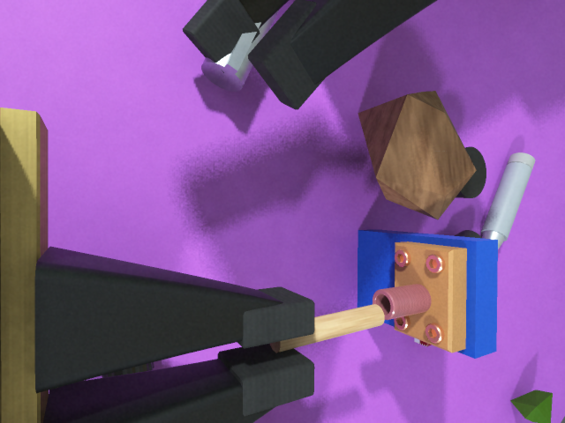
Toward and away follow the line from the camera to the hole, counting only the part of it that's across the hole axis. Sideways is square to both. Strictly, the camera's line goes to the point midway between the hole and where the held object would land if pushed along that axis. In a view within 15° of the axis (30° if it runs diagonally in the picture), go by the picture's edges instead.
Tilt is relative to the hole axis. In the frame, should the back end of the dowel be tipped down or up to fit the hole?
up
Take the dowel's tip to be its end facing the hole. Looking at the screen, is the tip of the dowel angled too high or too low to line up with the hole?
Too high
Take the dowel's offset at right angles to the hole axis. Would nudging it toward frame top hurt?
No
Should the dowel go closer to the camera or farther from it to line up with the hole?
Farther
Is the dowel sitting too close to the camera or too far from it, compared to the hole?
Too close
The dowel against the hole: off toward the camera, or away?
toward the camera
